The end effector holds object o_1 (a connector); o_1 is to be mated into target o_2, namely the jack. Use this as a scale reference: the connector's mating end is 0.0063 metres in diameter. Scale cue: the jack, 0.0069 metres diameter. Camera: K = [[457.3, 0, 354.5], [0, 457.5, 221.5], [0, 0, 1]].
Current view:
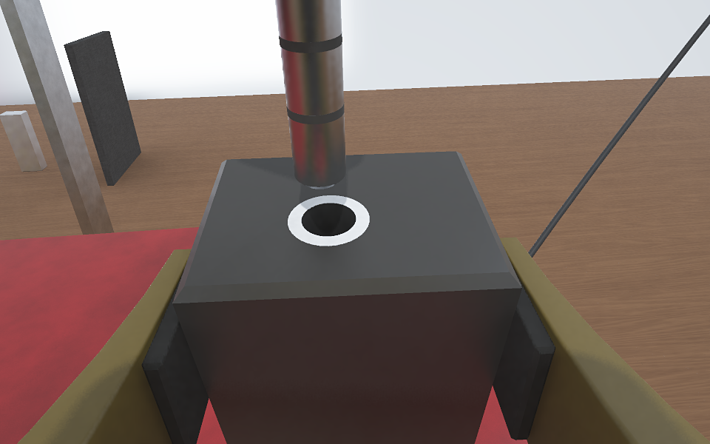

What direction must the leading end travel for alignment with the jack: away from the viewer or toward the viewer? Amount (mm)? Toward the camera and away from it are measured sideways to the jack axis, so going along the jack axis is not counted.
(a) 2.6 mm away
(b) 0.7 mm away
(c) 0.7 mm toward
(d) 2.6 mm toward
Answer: d

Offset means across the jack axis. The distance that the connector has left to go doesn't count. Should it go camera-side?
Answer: Yes.

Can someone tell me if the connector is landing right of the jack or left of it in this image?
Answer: It's landing left of it.

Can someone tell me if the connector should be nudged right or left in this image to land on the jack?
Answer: It should be nudged right.

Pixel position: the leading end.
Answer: (320, 179)

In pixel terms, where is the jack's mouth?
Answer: (328, 219)

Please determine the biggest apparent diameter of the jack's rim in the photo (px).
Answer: 55

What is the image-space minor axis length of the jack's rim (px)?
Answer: 33

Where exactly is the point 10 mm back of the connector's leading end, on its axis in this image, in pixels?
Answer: (315, 103)

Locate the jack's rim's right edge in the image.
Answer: (355, 217)

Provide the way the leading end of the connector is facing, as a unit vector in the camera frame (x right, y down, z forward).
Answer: [0.01, 0.78, 0.62]

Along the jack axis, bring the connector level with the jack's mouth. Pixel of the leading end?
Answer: (322, 207)
